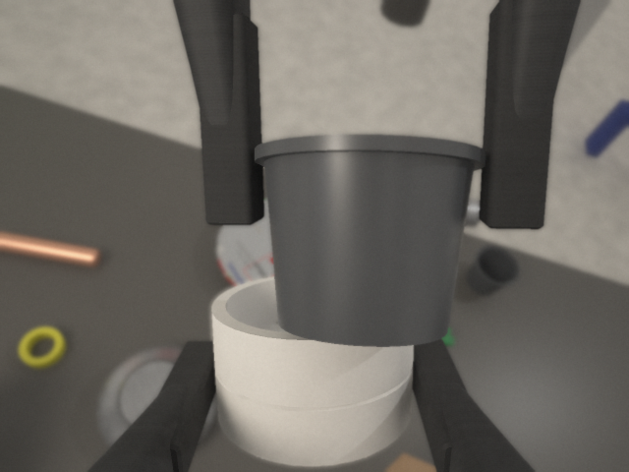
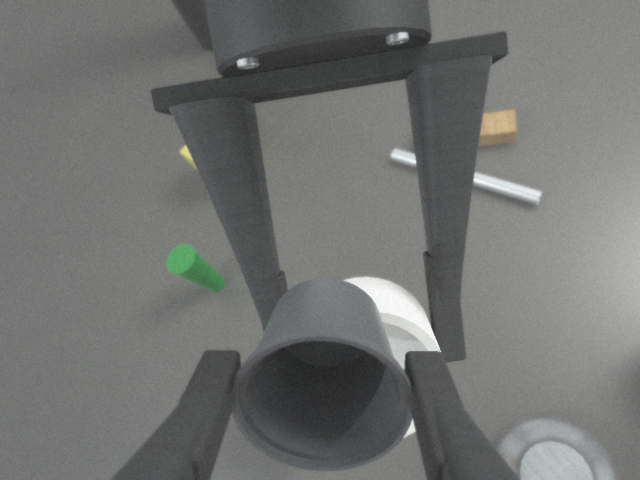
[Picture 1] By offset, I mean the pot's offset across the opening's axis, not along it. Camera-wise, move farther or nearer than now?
Farther
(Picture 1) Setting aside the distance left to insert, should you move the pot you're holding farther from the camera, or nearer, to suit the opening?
Farther
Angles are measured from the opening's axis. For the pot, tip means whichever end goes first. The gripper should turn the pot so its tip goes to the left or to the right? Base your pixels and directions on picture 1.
So the tip goes to the right.
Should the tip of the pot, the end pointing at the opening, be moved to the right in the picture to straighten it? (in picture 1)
Yes
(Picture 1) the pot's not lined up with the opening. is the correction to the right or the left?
to the left
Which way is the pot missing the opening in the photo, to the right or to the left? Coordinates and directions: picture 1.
It's missing it to the right.
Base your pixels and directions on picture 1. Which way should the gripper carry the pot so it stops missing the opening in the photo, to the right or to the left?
It should carry it to the left.
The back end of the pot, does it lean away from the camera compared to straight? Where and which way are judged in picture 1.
Yes
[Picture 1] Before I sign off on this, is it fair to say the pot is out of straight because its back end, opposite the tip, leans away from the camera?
Yes
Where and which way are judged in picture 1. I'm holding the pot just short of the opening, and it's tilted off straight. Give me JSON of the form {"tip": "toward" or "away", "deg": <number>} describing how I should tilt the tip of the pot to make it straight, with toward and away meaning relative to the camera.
{"tip": "away", "deg": 9}
